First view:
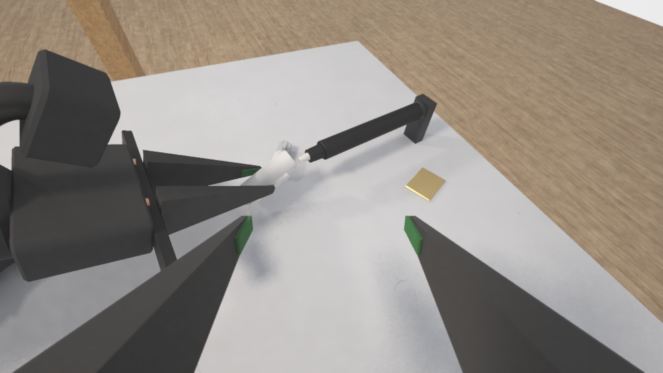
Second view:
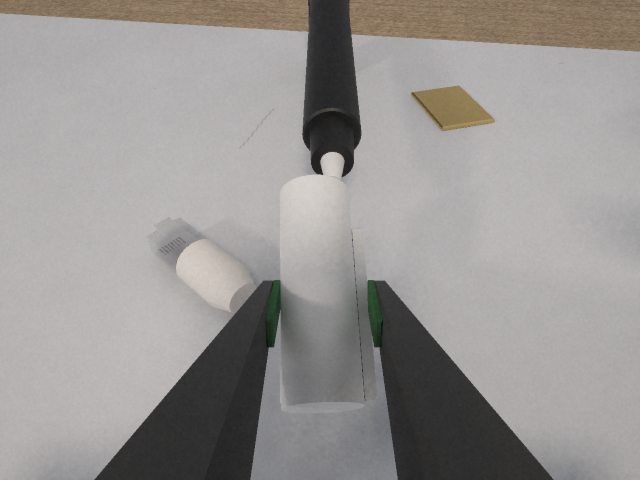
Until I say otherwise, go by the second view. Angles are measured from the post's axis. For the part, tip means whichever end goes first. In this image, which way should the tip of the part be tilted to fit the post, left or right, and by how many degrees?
Right, 2.5 degrees
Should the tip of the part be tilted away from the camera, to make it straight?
Yes
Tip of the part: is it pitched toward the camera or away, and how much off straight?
Toward, 20.0°
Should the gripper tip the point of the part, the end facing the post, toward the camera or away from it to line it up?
Away from it
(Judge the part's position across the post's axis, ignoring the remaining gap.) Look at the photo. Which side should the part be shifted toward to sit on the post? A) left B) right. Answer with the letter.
B
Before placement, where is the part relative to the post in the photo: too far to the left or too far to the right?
It's too far to the left.
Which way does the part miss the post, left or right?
left
